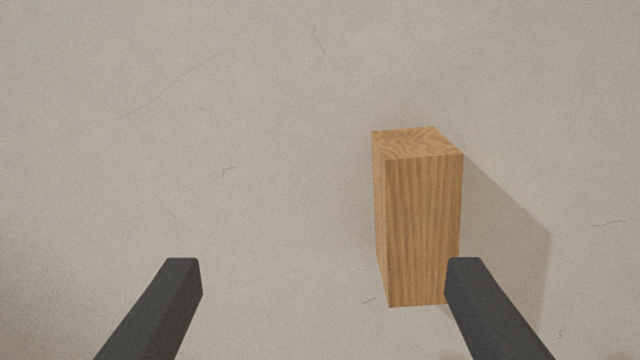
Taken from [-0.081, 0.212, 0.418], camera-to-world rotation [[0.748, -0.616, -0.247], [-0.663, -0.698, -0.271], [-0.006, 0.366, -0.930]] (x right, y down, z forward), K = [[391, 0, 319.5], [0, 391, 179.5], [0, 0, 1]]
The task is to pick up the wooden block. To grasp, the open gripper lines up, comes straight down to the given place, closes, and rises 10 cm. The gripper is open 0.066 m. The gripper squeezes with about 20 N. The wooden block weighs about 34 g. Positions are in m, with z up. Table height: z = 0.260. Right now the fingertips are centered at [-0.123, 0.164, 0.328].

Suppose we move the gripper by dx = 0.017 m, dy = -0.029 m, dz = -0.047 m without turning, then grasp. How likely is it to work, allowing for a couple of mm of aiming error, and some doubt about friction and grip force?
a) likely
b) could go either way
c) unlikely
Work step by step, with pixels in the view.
Open fingertips: [320, 228] and [488, 228]
Their height above the table: 0.021 m
Way in: clear.
The fingers overlap it by 0.016 m from their tips.
Width at the pads: 0.025 m
Once gripped, the pads press on it head-on.
Weight: about 34 g
Center of mass: [411, 213], 0.005 m horizontally from the middle of where it's gripped
The pads can hold that.
Answer: a

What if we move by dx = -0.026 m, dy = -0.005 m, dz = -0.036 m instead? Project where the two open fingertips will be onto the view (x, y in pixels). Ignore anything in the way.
[191, 266] and [366, 266]
